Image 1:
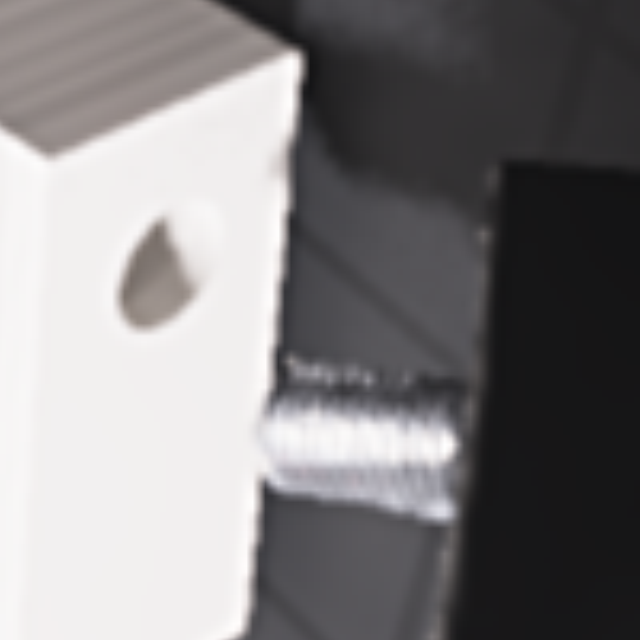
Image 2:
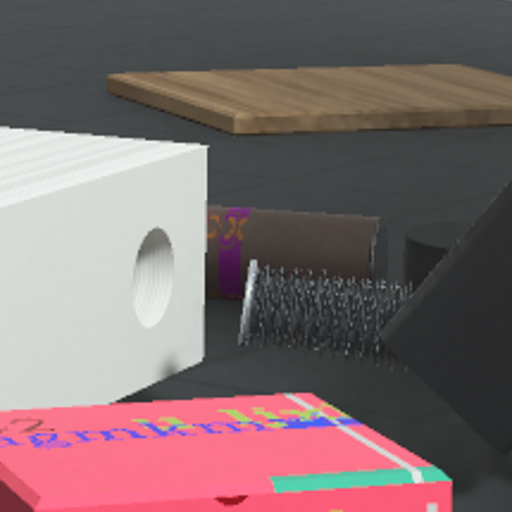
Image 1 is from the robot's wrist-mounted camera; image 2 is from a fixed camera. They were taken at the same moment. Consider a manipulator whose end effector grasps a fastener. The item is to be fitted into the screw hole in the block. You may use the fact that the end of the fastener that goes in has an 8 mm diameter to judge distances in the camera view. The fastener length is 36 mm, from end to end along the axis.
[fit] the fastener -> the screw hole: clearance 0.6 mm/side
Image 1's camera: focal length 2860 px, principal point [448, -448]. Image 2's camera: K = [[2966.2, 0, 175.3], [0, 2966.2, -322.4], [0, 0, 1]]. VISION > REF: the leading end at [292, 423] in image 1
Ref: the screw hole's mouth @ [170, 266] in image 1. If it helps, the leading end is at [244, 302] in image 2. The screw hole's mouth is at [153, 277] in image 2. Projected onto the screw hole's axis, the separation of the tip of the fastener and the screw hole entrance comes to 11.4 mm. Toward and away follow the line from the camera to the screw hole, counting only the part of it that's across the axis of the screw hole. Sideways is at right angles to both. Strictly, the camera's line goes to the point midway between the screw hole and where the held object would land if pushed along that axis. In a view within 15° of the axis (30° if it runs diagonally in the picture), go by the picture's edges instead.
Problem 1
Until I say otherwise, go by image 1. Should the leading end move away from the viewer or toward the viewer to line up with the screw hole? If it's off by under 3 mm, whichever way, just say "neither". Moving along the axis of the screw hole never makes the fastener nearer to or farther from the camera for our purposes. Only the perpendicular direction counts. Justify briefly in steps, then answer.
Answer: Image 1: leading end at [292, 423], screw hole at [170, 266]
Image 2: leading end at [244, 302], screw hole at [153, 277]
Let g be the gap along the axis, d the offset away from image 1's camera, and s the offset downward in image 1
s ≈ 3.5 mm
In image 1 it looks 11.5 mm out along the axis: 0.81 g + 0.58 d - 0.01 s = 11.5
In image 2 it looks 8.3 mm out along the axis: 0.91 g - 0.23 d - 0.34 s = 8.3
Solving: g = 11.4 mm, d = 3.9 mm
Answer: Toward
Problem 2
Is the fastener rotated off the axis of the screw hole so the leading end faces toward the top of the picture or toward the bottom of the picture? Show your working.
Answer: Leading end at [292, 423]
10 mm back along its center line: [421, 443]
If it were straight, that would be at [410, 507]
The difference has a component of 58.3 px toward the top of the picture
At about 17.57 px/mm, that's 58.3 / 17.57 = 3.3 mm
Its back end leans asin(3.3 / 10) = 19° that way, so its leading end points toward the bottom of the picture
Answer: Down
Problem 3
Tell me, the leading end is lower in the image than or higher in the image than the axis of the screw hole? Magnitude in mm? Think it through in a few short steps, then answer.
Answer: Leading end at [292, 423], screw hole at [170, 266]
Gap along the axis ≈ 11.4 mm
Pushed straight in, it lands at [167, 334]
Its miss has a component of 57.4 px toward the bottom of the picture
Scale that way ≈ 16.39 px/mm
Offset = 57.4 / 16.39 = 3.5 mm
Answer: Lower, 3.5 mm
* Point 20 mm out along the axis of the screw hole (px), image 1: [399, 423]
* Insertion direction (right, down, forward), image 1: [-0.73, -0.31, 0.61]
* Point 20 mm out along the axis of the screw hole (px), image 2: [355, 299]
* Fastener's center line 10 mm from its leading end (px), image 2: [355, 319]
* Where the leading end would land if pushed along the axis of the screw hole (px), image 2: [129, 289]
